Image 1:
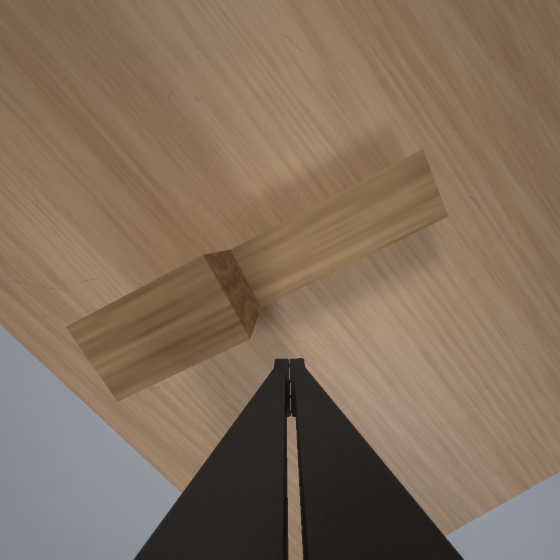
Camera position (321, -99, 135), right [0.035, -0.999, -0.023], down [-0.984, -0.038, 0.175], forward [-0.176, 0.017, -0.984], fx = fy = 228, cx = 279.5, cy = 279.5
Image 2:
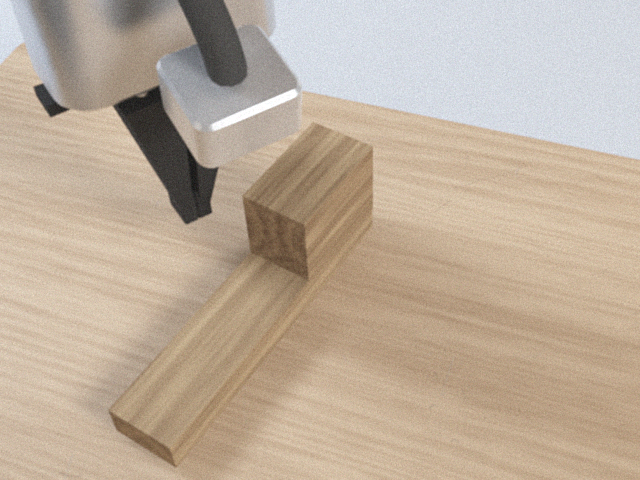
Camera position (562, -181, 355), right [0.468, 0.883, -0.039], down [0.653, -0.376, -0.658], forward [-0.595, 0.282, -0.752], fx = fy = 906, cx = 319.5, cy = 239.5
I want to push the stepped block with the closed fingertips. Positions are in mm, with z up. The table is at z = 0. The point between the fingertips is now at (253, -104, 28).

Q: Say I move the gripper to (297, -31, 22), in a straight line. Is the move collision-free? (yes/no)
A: no
